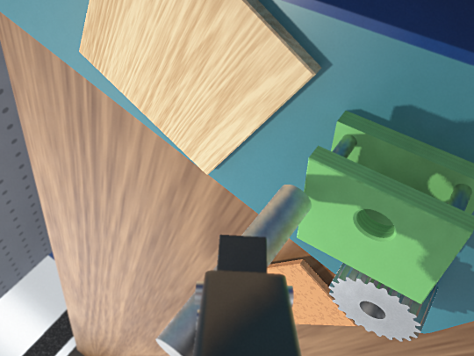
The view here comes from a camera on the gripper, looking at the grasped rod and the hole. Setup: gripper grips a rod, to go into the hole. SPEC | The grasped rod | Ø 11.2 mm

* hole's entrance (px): (374, 225)
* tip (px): (295, 198)
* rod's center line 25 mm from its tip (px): (248, 258)
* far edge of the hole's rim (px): (366, 234)
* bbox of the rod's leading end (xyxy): [280, 184, 311, 211]
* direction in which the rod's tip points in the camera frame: [0.55, -0.65, 0.53]
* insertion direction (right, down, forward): [0.53, -0.65, 0.55]
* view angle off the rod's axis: 57.5°
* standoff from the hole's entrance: 5 mm
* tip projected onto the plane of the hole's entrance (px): (303, 187)
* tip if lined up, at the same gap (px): (367, 237)
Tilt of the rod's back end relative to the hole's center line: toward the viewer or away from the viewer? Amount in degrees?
1.5° away
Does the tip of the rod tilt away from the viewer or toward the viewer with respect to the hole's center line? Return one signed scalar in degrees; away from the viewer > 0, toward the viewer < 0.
-1.5
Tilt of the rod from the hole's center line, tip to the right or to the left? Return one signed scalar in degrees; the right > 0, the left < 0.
+1.4
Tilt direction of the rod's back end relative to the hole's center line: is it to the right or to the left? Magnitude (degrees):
1.4° left
